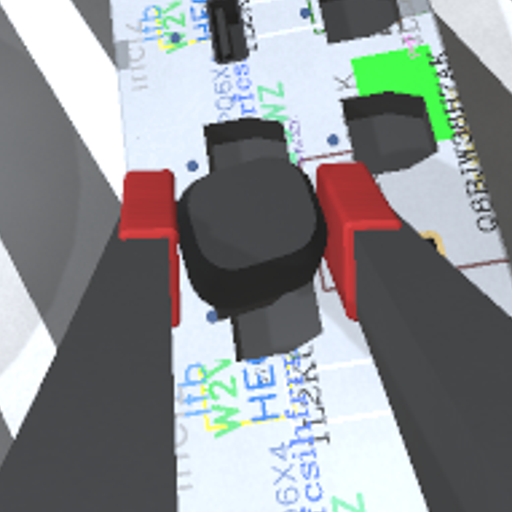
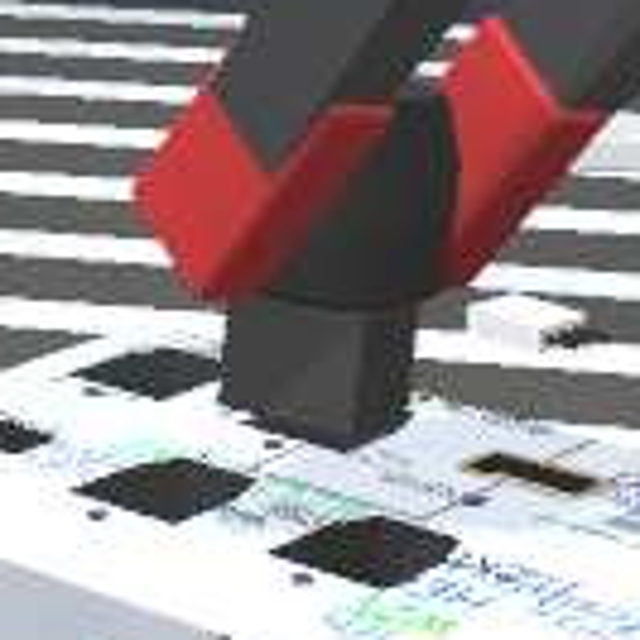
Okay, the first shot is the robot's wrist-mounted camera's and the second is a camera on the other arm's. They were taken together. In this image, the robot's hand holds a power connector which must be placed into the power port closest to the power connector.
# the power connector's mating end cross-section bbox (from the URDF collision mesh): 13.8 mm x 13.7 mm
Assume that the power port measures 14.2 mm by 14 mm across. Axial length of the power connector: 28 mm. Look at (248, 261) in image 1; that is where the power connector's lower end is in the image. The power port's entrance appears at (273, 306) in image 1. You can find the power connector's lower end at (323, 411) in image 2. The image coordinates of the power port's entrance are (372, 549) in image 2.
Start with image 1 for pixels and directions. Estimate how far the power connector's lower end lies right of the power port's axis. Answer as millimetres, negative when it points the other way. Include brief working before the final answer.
Tip at (248, 261), power port at (273, 306)
Gap along the axis ≈ 12.6 mm
Pushed straight in, it lands at (258, 280)
Its miss has a component of 13.8 px left
Scale that way ≈ 6.18 px/mm
Offset = 13.8 / 6.18 = 2.2 mm
So: -2.2
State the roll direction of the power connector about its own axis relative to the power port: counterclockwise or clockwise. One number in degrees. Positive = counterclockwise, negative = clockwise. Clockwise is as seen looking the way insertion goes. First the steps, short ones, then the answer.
Across its tip, its midline runs from (204, 275) to (291, 248)
Matched to the power port, that would run from (203, 268) to (293, 255)
So it's rolled about 9° counterclockwise
So: 9
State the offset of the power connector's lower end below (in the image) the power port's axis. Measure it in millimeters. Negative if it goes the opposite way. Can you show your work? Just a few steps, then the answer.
Tip at (248, 261), power port at (273, 306)
Gap along the axis ≈ 12.6 mm
Pushed straight in, it lands at (258, 280)
Its miss has a component of 26.9 px up in the image
Scale that way ≈ 6.62 px/mm
Offset = 26.9 / 6.62 = 4.1 mm
So: -4.1
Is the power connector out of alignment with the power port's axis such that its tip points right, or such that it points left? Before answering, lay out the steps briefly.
Tip at (248, 261)
20 mm back along its center line: (250, 227)
If it were straight, that would be at (229, 226)
The difference has a component of 20.3 px right
At about 7.28 px/mm, that's 20.3 / 7.28 = 2.8 mm
Its upper end leans asin(2.8 / 20) = 8° that way, so its tip points left
So: left
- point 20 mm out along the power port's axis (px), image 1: (258, 278)
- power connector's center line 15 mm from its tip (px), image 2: (341, 242)
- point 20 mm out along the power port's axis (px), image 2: (373, 335)
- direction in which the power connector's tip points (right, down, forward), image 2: [-0.12, 0.91, 0.39]
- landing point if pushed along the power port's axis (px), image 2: (323, 543)
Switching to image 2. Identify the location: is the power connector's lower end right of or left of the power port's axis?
left
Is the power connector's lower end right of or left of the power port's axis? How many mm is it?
left, 4.4 mm
